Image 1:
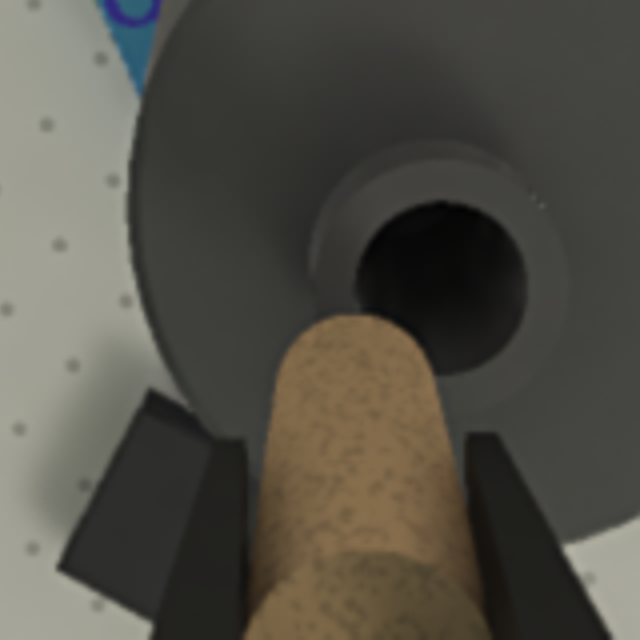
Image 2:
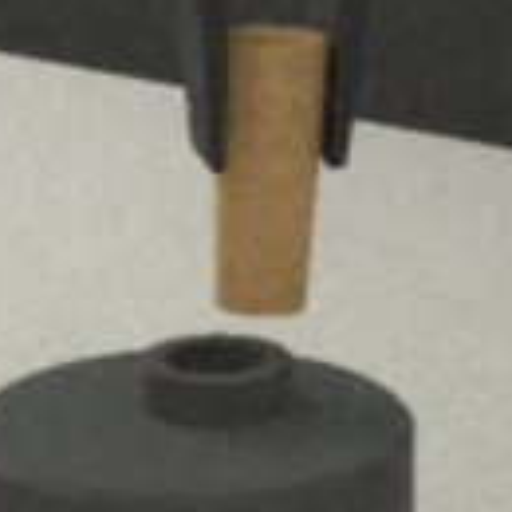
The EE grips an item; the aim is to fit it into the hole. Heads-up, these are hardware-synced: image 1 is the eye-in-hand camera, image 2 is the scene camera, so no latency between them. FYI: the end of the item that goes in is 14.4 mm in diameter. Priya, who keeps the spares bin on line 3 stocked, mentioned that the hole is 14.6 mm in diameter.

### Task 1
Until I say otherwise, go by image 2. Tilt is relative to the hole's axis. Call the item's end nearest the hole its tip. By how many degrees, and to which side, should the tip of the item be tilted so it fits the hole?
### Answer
2.7° to the right

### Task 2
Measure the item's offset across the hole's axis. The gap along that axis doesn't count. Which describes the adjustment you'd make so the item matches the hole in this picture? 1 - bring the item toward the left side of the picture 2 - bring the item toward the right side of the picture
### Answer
1

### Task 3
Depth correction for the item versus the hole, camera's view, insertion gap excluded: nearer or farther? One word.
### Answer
nearer

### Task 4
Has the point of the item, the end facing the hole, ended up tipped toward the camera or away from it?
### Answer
Toward the camera

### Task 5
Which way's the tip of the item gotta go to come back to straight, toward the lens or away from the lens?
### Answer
Away

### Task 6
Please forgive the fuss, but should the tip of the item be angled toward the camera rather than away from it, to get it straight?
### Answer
No
